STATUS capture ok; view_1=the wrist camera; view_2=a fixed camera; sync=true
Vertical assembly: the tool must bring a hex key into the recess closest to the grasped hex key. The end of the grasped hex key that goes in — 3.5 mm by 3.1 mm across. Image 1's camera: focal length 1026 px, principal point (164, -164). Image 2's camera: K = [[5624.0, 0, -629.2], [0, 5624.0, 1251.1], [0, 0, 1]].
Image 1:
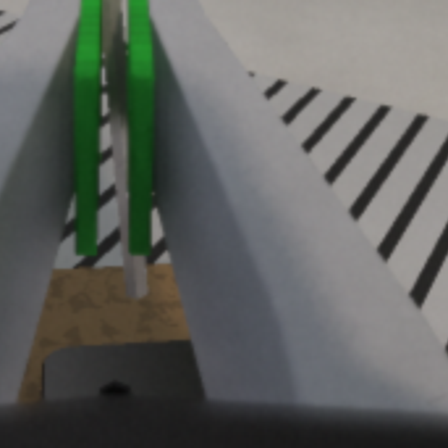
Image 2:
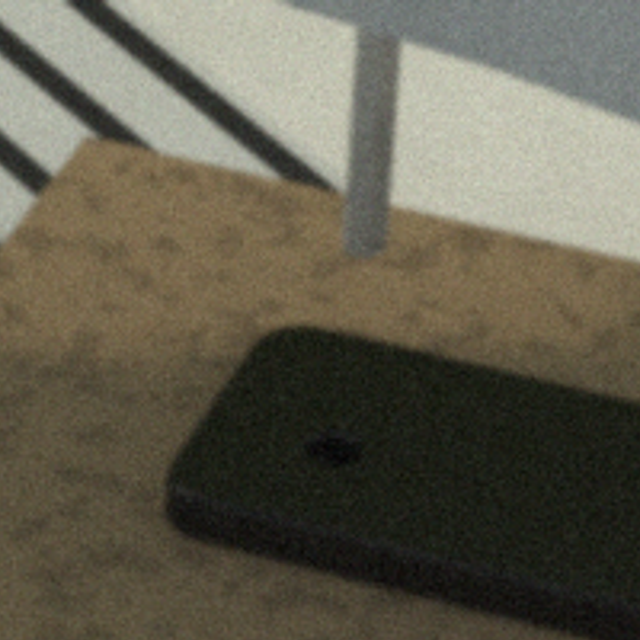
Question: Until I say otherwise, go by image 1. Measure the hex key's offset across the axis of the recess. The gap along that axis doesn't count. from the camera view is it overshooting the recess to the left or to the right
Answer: to the right

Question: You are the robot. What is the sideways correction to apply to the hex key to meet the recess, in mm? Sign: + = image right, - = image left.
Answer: -2.9 mm

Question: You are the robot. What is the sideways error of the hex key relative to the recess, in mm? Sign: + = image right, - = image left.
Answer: +2.9 mm

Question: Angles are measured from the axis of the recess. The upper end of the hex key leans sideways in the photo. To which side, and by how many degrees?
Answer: Left, 5°

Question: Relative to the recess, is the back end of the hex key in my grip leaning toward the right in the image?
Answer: No
